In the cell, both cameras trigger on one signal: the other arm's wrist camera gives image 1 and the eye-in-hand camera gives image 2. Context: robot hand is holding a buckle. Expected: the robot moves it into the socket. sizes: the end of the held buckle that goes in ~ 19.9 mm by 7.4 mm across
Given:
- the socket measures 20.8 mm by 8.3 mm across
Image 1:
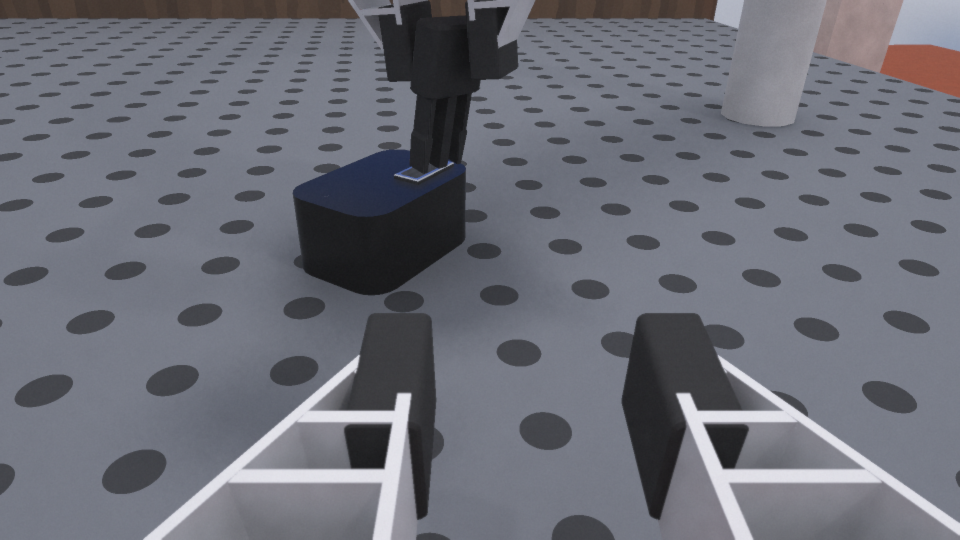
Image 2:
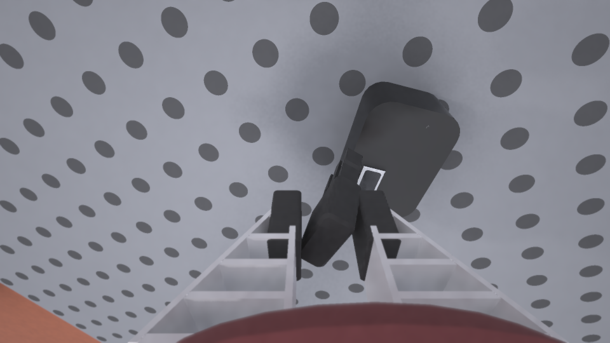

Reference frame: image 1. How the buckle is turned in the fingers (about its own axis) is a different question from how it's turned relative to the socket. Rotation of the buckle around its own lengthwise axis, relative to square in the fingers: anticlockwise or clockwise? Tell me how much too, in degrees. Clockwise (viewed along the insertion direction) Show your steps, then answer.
Across its leading end, its midline runs from (428, 160) to (443, 168)
Square in the fingers, that would run from (425, 161) to (445, 167)
So it's rolled about 24° clockwise
Answer: 24 deg clockwise

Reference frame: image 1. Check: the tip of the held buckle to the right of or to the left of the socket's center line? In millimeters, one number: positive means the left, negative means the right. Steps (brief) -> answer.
Leading end at (435, 164), socket at (424, 168)
Gap along the axis ≈ 9.2 mm
Pushed straight in, it lands at (436, 189)
Its miss has a component of 10.9 px to the right
Scale that way ≈ 2.73 px/mm
Offset = 10.9 / 2.73 = 4.0 mm
Answer: -4.0

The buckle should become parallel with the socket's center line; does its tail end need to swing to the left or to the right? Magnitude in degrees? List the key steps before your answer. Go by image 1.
Leading end at (435, 164)
30 mm back along its center line: (446, 78)
If it were straight, that would be at (434, 75)
The difference has a component of 12.4 px to the right
At about 3.14 px/mm, that's 12.4 / 3.14 = 3.9 mm
Its tail end leans asin(3.9 / 30) = 7° that way, so its leading end points to the left
Answer: 7 deg left

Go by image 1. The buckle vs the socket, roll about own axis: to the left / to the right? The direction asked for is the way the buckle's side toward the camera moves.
left

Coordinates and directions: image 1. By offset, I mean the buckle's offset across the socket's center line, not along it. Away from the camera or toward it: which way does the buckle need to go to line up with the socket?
away

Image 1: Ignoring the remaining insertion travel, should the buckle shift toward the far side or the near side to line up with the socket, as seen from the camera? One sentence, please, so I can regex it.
It should shift toward the far side.

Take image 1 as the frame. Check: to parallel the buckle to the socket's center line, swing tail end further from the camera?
yes
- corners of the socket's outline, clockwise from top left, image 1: (399, 173), (431, 158), (449, 162), (417, 178)
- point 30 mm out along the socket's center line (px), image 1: (422, 88)
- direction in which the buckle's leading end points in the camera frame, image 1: [-0.16, 0.82, 0.56]
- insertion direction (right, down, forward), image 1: [-0.02, 0.87, 0.50]
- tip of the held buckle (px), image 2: (345, 166)
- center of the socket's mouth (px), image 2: (366, 187)
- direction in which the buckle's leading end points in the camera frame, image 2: [0.27, -0.52, 0.81]
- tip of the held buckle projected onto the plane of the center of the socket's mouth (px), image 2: (345, 156)
